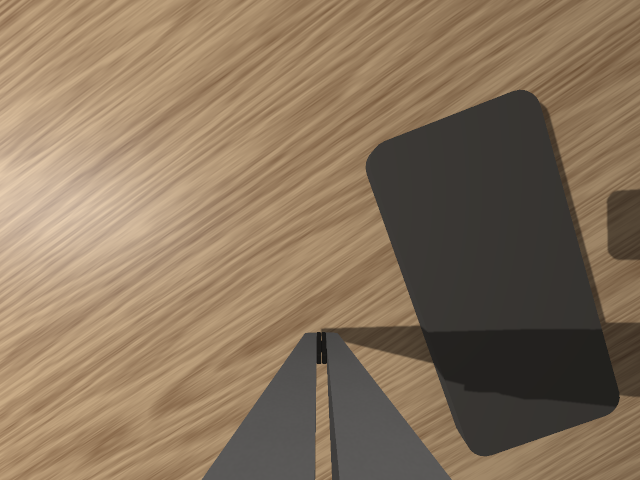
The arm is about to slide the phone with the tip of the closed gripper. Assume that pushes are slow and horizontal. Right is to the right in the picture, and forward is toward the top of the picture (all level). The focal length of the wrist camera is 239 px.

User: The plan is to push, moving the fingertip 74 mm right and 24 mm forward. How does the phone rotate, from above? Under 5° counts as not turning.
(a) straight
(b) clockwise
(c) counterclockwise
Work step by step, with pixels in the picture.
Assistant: The push goes from (321, 335) to (474, 288).
In the picture, it goes mostly right.
The center of mass is at (493, 284).
The push's line passes through the center of mass.
Pushing right, through the center of mass, slides it with almost no turn.
Answer: a
